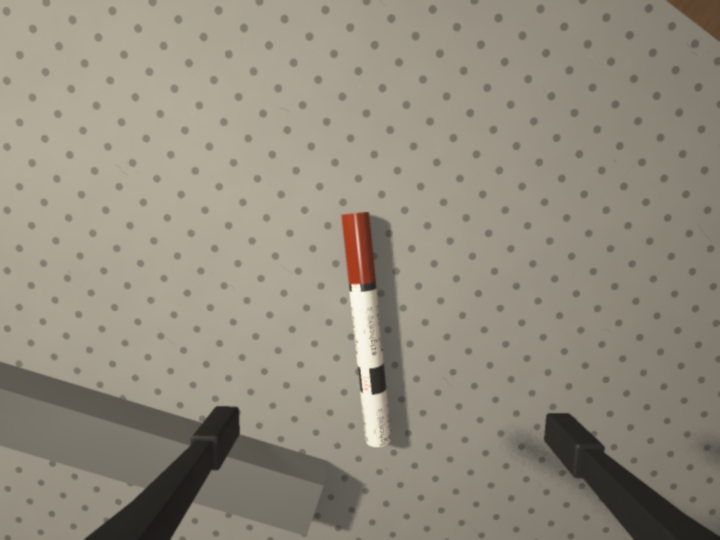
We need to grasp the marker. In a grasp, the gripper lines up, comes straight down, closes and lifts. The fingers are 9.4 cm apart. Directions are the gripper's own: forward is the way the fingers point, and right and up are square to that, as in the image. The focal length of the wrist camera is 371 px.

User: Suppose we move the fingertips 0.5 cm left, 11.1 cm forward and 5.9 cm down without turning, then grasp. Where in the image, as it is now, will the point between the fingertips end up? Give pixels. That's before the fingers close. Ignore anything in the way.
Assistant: (368, 416)

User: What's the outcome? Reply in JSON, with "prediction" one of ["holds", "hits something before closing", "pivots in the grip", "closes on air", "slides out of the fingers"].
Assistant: {"prediction": "holds"}

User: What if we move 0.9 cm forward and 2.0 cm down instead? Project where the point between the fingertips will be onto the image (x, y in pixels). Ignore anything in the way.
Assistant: (388, 463)

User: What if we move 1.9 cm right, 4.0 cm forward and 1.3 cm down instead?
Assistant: (429, 400)
